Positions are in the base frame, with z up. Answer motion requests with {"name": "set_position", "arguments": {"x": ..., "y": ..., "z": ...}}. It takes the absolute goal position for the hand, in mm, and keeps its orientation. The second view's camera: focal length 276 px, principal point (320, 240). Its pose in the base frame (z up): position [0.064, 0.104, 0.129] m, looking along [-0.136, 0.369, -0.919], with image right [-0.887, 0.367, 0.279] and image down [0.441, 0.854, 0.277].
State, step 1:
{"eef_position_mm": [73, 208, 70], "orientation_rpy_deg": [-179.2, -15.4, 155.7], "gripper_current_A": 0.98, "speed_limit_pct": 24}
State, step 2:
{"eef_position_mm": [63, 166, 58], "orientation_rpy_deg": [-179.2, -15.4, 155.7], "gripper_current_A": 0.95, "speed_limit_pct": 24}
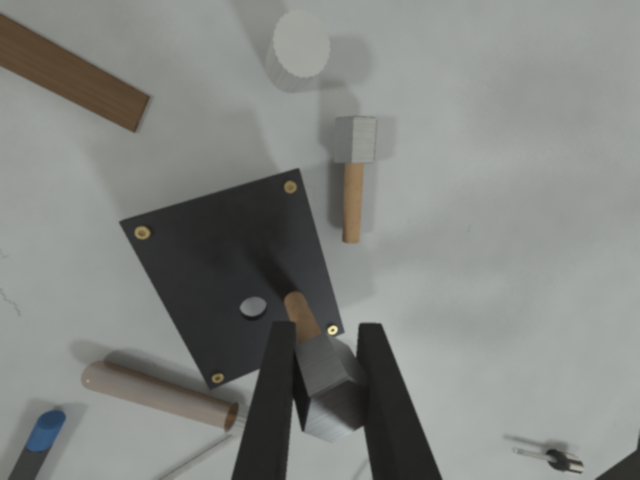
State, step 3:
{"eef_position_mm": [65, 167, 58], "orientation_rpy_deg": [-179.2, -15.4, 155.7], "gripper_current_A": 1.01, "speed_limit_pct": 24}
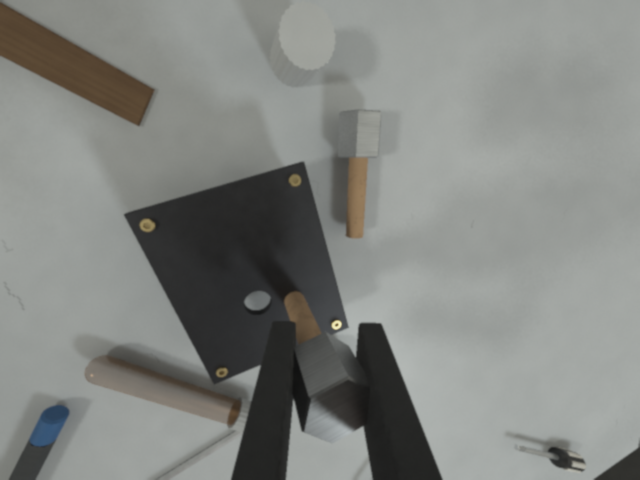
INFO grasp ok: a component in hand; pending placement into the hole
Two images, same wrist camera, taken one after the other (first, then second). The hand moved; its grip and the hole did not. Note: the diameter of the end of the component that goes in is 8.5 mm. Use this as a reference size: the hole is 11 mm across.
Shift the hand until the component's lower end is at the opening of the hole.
{"name": "set_position", "arguments": {"x": 78, "y": 160, "z": 58}}
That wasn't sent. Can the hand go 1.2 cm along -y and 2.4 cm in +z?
{"name": "set_position", "arguments": {"x": 65, "y": 155, "z": 82}}
